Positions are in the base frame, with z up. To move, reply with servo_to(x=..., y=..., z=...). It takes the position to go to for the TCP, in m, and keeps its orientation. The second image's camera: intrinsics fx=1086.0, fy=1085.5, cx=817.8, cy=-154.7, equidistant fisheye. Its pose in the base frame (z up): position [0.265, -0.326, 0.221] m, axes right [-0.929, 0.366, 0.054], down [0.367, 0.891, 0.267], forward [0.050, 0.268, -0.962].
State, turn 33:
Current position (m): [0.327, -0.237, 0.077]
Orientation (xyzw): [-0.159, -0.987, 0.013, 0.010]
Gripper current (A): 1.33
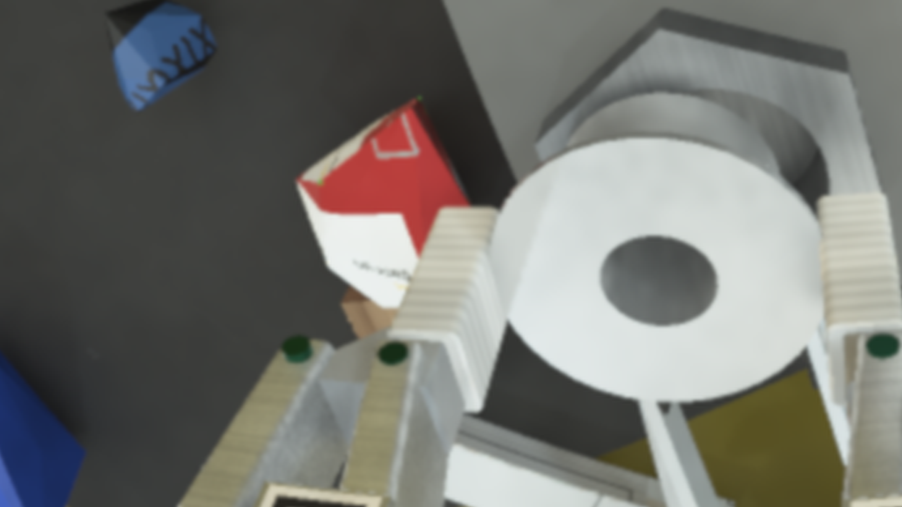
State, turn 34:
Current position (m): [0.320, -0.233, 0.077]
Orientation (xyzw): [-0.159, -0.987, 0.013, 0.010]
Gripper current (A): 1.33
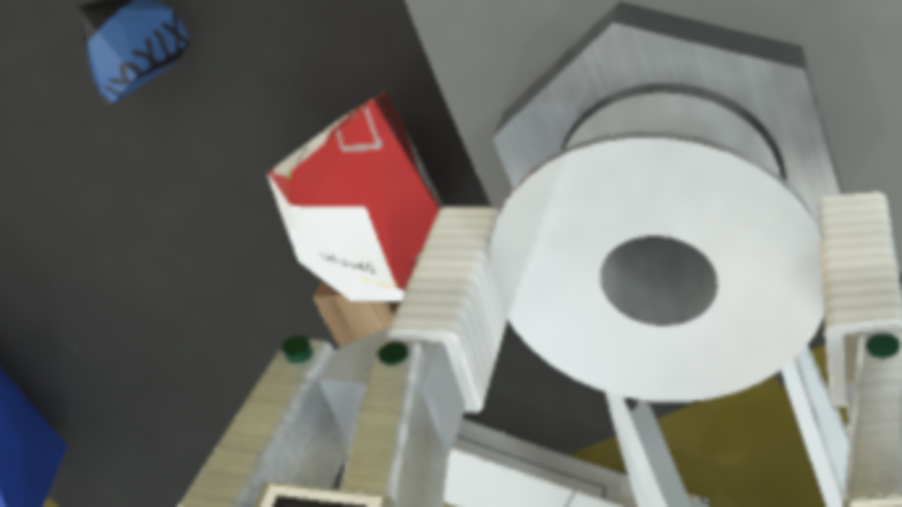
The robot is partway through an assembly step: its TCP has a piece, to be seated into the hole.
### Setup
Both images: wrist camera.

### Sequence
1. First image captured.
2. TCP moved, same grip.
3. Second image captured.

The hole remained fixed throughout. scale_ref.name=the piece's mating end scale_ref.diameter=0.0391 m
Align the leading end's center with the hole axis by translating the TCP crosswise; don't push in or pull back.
servo_to(x=0.320, y=-0.233, z=0.077)

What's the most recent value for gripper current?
1.33 A
